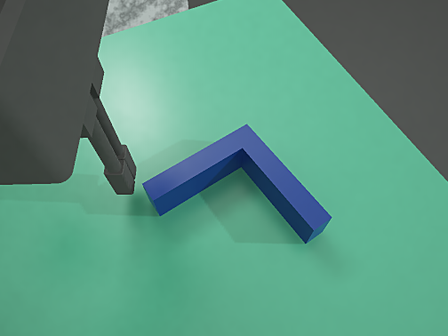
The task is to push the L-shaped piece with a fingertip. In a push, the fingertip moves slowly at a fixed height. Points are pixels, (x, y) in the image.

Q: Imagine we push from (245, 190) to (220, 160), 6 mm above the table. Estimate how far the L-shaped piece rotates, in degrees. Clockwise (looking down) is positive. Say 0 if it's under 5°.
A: 0
